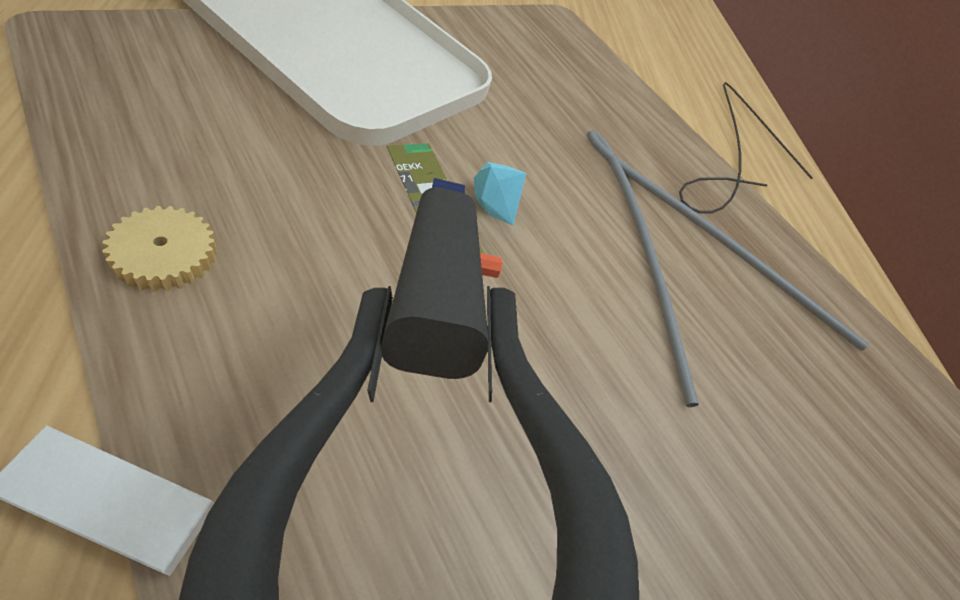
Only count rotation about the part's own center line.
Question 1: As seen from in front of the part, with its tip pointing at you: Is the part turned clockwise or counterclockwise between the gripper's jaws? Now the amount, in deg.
15° counterclockwise
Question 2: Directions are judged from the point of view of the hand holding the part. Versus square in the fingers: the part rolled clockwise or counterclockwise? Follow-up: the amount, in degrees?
15° clockwise
